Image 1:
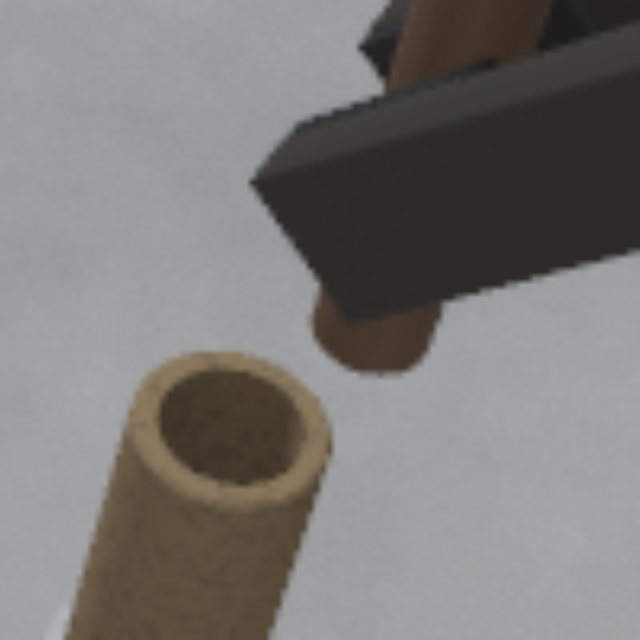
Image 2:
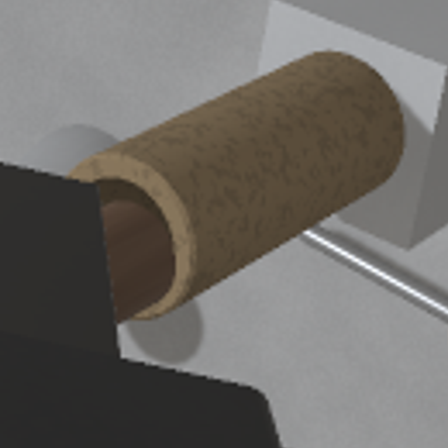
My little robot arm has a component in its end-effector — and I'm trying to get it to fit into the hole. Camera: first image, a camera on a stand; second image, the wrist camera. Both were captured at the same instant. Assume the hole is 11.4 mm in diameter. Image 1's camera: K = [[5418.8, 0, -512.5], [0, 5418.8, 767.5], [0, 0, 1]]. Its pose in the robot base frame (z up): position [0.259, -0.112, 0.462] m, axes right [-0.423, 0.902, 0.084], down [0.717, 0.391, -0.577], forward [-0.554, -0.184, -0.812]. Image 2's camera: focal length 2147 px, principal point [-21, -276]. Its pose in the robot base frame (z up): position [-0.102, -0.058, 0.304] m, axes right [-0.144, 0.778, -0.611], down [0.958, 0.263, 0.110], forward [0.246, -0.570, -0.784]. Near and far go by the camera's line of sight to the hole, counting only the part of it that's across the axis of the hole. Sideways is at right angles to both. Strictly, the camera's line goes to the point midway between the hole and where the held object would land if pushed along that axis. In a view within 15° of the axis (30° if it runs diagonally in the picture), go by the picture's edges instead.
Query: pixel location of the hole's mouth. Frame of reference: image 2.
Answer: [121, 238]
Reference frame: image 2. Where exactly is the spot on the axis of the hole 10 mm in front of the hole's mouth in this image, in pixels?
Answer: [57, 272]
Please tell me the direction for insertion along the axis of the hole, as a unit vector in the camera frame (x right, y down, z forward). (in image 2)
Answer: [0.61, -0.11, 0.78]
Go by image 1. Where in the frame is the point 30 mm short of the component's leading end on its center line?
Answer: [460, 65]
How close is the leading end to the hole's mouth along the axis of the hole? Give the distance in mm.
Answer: 9.0 mm
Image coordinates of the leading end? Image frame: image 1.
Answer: [367, 340]
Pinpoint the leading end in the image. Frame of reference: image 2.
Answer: [139, 249]
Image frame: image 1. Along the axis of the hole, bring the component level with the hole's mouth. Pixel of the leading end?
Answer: [341, 416]
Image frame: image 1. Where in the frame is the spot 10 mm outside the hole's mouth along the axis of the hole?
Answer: [258, 341]
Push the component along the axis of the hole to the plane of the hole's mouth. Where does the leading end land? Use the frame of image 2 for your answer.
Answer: [195, 218]
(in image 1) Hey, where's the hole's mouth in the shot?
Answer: [231, 426]
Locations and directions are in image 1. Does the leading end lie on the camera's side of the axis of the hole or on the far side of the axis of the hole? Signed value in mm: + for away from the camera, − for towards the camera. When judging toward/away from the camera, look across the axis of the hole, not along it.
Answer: 4.2
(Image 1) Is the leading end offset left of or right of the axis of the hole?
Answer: right
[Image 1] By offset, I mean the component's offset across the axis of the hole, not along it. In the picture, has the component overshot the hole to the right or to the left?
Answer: It has overshot to the right.
